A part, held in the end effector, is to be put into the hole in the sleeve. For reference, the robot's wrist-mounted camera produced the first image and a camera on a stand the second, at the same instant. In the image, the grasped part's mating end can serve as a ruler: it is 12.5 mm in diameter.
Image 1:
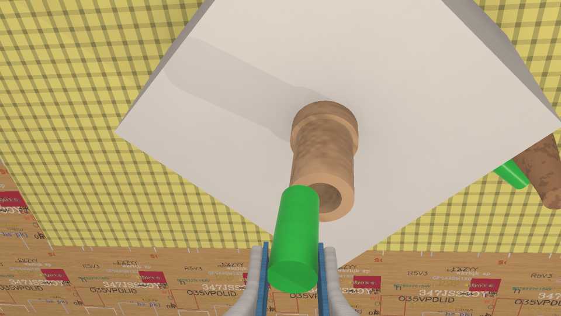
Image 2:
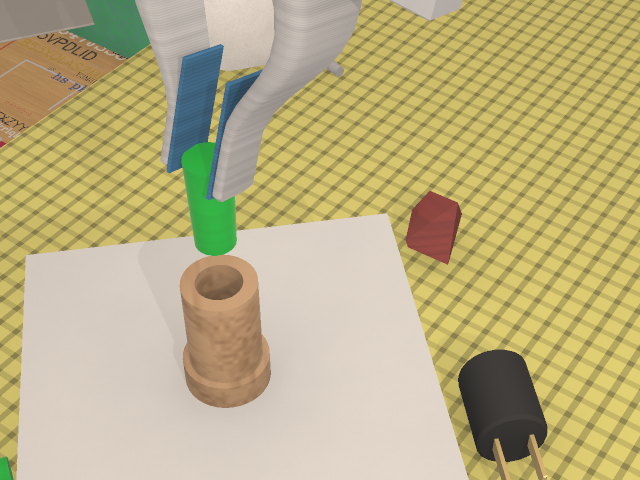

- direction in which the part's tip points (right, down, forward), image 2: [0.01, 0.72, 0.70]
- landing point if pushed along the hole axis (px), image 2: (217, 259)
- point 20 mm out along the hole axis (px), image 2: (213, 229)
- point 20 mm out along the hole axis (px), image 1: (318, 245)
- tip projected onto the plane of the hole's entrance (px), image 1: (301, 183)
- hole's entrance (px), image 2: (218, 282)
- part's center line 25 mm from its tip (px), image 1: (293, 264)

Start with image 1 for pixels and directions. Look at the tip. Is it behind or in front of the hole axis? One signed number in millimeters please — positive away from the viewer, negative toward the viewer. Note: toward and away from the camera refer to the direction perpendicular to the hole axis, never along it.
-5.8
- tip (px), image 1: (300, 199)
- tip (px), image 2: (215, 240)
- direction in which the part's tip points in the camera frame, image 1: [0.10, -0.62, 0.78]
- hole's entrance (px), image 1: (321, 198)
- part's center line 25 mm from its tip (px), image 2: (208, 171)
